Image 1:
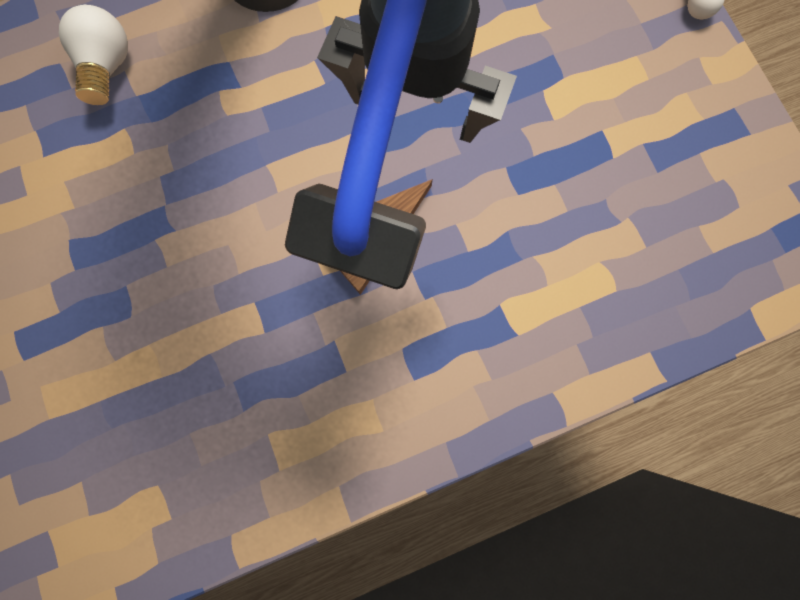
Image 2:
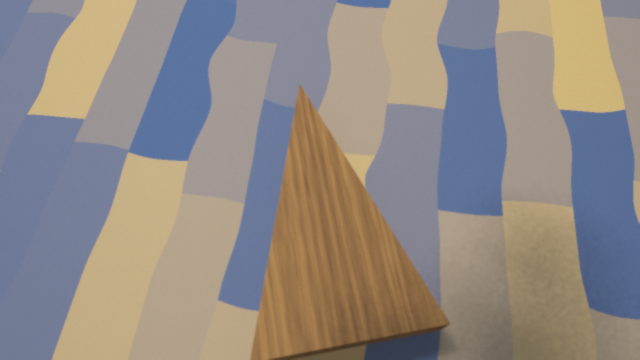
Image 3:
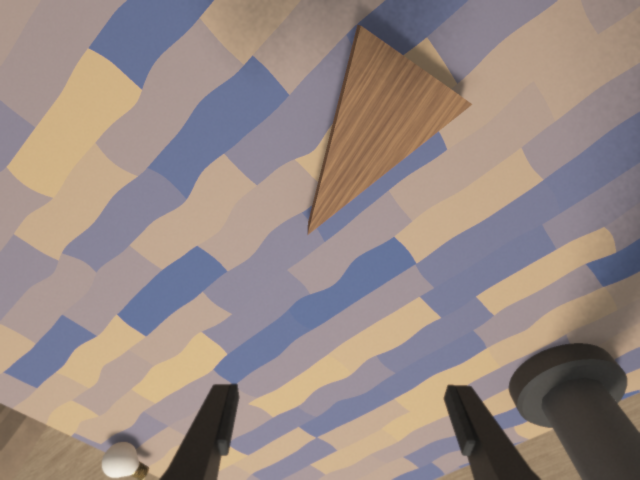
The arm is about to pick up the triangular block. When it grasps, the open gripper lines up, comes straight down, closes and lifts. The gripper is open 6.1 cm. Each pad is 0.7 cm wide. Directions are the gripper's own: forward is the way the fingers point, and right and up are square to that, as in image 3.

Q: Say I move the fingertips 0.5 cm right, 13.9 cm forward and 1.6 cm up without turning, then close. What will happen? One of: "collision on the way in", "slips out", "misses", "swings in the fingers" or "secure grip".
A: secure grip

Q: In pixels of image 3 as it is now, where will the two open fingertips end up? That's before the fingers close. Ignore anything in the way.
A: (286, 170) and (389, 172)

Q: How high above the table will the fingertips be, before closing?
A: 1.1 cm

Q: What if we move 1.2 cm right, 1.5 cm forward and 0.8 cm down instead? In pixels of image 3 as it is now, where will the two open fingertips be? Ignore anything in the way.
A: (283, 367) and (461, 368)

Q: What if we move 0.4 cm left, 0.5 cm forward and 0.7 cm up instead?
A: (225, 359) and (431, 361)

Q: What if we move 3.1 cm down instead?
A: (246, 450) and (426, 451)
